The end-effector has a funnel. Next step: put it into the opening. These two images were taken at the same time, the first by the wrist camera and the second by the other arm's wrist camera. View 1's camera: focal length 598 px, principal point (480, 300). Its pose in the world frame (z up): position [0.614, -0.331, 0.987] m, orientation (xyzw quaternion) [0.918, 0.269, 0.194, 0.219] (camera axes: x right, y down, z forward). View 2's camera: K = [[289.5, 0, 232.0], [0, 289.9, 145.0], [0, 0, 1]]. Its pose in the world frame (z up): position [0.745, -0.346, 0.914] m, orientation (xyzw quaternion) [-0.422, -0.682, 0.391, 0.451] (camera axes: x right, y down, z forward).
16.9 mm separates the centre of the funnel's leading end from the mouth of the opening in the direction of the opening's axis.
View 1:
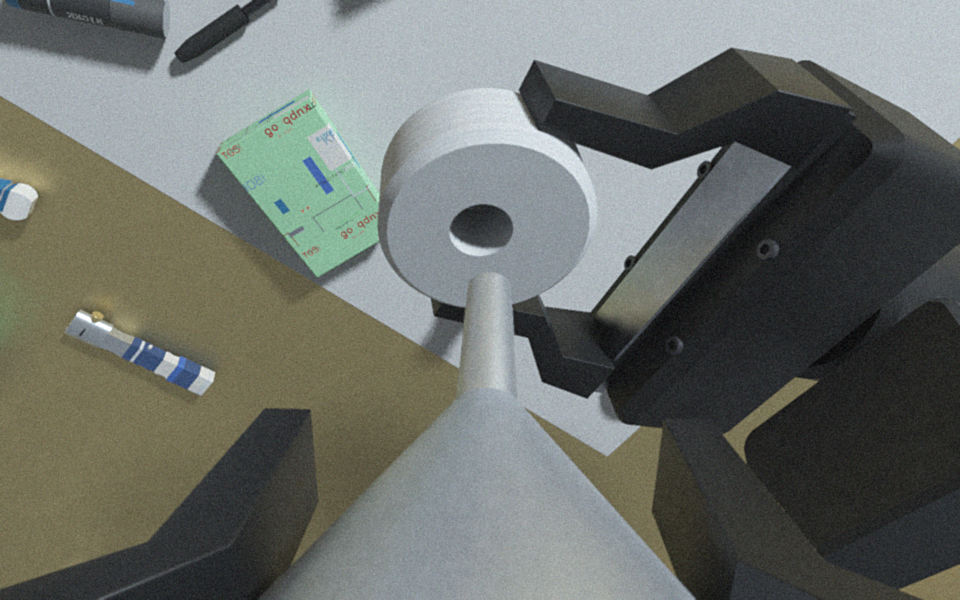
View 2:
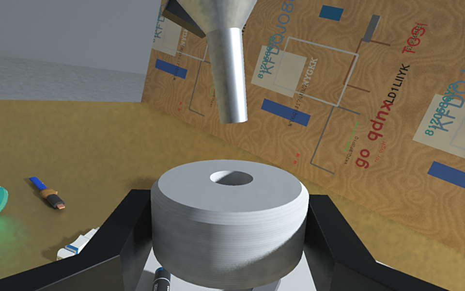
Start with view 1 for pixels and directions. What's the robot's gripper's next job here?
Swing the funnel's rear end 7° right and 6° toward the camera, pivoting on its tip. Then guide it straight in.
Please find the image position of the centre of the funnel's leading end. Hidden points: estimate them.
(489, 286)
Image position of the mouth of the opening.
(481, 230)
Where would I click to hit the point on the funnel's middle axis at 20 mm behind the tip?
(487, 381)
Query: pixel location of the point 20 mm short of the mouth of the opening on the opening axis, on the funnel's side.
(490, 298)
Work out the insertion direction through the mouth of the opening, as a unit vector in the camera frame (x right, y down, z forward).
[-0.08, -0.68, 0.73]
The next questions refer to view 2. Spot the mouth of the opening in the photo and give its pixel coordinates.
(231, 177)
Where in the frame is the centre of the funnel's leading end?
(233, 121)
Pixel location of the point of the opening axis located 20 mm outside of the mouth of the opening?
(234, 110)
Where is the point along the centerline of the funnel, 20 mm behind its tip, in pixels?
(225, 48)
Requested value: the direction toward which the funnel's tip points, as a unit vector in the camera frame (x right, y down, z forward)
[0.11, 0.98, 0.19]
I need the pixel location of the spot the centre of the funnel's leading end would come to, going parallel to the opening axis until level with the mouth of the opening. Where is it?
(231, 177)
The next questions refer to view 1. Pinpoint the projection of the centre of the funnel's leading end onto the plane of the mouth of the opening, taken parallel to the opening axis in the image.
(481, 230)
